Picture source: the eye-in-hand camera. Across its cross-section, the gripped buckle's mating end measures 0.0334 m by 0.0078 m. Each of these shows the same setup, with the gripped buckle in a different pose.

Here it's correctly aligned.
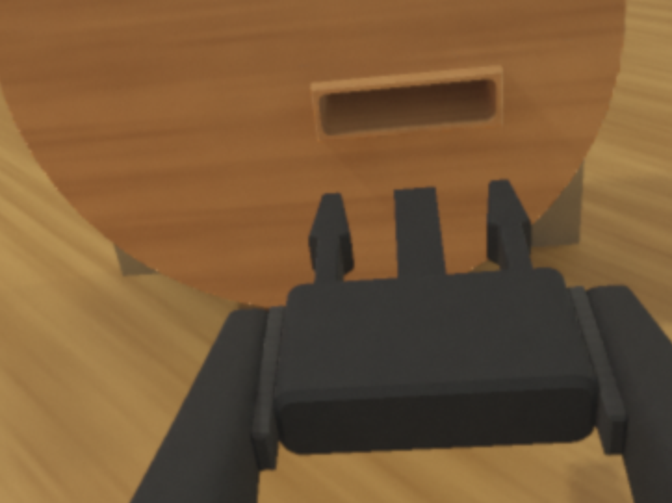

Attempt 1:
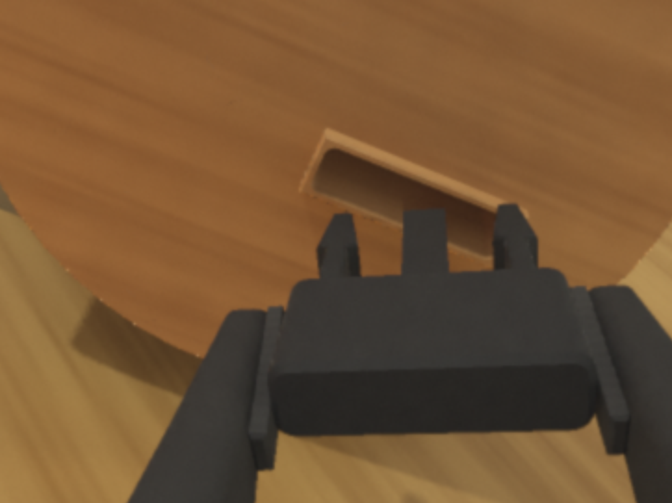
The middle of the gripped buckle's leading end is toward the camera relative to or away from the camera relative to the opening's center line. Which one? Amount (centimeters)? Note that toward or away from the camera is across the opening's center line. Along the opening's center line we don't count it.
0.13 cm away
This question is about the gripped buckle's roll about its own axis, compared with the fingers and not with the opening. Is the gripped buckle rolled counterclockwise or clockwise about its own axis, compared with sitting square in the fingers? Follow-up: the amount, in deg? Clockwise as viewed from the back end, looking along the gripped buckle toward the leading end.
0°
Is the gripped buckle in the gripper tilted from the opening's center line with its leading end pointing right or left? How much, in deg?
0°
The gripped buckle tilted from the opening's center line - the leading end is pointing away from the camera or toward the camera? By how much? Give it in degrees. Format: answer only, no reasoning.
8° away
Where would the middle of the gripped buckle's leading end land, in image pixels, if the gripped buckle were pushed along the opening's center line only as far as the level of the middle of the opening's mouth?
[424, 212]
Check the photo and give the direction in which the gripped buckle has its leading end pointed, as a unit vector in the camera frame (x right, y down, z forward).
[0.10, -0.43, 0.89]

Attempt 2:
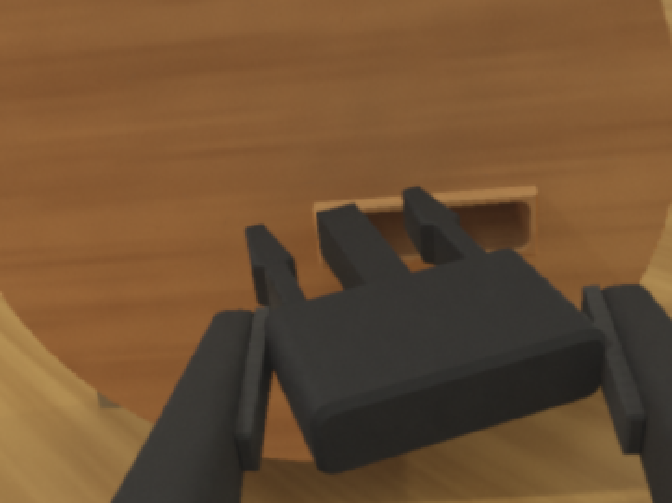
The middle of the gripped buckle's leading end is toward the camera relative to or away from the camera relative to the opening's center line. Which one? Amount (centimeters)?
0.40 cm toward
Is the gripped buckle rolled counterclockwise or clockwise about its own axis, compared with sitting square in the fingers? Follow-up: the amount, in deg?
1° clockwise
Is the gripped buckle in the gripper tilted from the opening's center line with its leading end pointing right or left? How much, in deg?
21° left
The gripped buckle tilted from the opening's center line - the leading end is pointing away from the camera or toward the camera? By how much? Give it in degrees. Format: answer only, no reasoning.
2° toward
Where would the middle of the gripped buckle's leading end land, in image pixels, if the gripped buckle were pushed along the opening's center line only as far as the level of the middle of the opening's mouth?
[337, 212]
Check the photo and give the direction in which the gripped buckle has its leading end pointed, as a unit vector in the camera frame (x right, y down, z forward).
[-0.29, -0.46, 0.84]

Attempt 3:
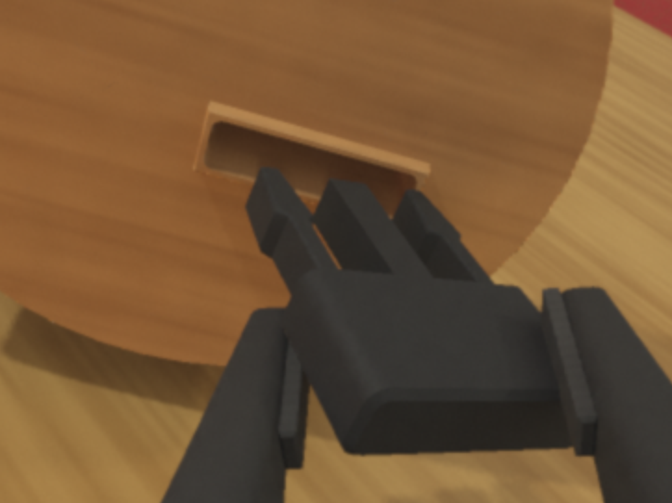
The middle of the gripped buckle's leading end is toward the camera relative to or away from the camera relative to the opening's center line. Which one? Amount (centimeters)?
0.10 cm away
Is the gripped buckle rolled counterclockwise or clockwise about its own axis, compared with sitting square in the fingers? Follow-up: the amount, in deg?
31° clockwise
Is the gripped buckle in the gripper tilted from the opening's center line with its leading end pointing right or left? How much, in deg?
24° left
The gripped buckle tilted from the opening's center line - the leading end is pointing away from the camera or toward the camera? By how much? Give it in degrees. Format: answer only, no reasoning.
4° toward
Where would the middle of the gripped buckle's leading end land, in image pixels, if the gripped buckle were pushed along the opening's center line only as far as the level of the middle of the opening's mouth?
[338, 179]
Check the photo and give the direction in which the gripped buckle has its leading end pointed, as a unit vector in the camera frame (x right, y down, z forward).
[-0.35, -0.61, 0.71]

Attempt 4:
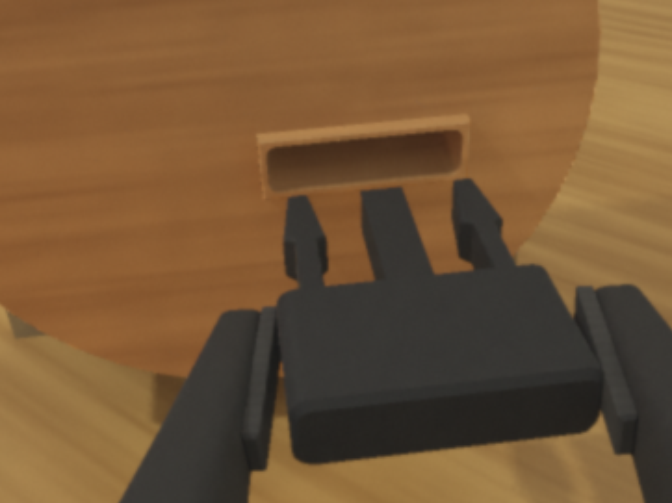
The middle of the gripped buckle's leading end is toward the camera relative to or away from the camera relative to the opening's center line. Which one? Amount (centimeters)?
0.01 cm away
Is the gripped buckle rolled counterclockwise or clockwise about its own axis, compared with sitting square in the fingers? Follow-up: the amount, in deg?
4° clockwise
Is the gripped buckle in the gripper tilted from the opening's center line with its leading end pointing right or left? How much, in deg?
0°
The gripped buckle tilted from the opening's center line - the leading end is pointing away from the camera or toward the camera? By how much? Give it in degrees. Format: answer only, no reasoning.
0°
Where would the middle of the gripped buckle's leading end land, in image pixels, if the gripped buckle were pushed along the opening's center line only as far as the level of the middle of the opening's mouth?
[366, 161]
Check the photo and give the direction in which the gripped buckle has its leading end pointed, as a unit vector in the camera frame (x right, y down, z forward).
[-0.10, -0.57, 0.82]

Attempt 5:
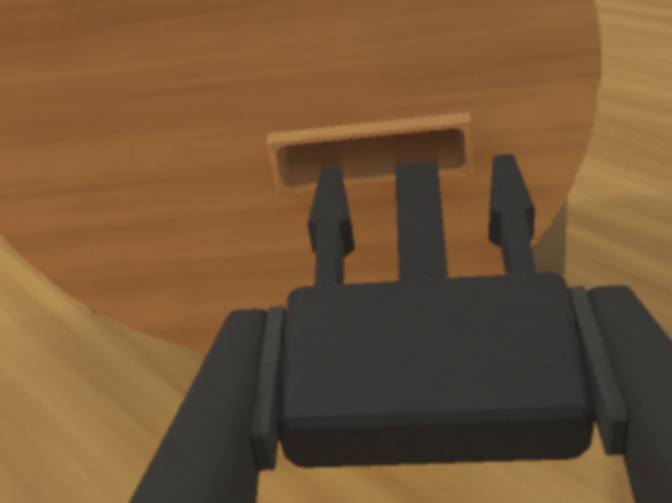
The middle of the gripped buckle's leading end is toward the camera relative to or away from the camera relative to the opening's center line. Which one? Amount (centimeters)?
0.87 cm toward
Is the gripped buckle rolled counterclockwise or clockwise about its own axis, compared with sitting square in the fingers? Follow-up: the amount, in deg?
0°
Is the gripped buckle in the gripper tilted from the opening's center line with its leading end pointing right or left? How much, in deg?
1° right
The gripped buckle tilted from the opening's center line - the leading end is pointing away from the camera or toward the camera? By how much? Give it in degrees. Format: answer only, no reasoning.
9° toward
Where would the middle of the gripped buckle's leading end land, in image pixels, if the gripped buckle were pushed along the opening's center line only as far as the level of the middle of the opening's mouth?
[411, 113]
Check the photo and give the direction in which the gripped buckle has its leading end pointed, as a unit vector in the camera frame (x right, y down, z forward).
[0.04, -0.71, 0.70]

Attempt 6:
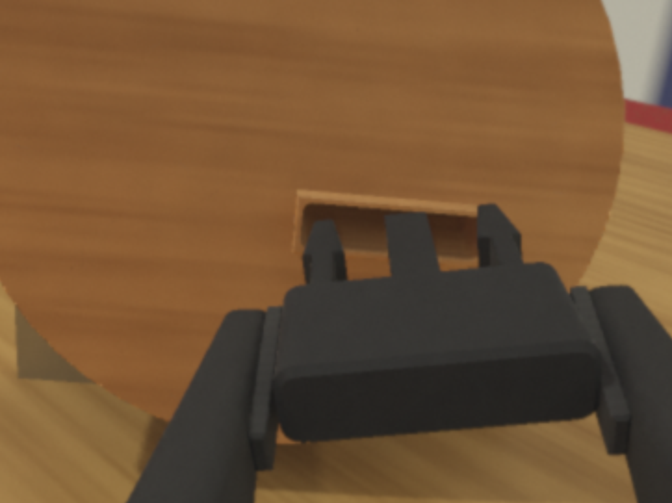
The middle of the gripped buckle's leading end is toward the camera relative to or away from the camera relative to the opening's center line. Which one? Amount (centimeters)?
0.71 cm toward
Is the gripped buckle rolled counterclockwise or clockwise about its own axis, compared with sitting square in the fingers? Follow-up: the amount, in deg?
0°
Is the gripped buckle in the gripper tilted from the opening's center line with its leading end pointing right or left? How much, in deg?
3° right
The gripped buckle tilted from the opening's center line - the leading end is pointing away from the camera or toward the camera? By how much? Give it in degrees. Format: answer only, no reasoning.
1° toward
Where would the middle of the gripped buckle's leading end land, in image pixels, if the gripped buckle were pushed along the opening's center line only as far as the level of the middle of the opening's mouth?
[394, 195]
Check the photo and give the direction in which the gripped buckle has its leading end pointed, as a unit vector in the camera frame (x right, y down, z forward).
[0.02, -0.41, 0.91]

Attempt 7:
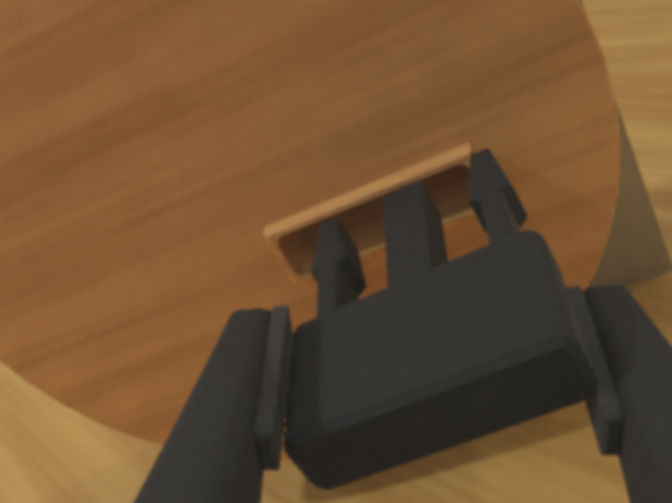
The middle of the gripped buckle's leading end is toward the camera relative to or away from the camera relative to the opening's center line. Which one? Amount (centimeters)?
0.39 cm toward
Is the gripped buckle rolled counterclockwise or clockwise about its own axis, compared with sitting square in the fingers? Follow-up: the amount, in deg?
23° counterclockwise
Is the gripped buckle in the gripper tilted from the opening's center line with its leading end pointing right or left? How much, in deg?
1° left
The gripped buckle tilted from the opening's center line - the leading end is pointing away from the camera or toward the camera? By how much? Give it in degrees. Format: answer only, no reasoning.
1° toward
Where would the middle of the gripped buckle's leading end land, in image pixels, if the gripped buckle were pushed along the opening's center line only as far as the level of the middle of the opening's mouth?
[411, 201]
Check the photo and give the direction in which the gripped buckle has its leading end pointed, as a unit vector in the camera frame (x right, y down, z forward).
[0.04, -0.58, 0.82]
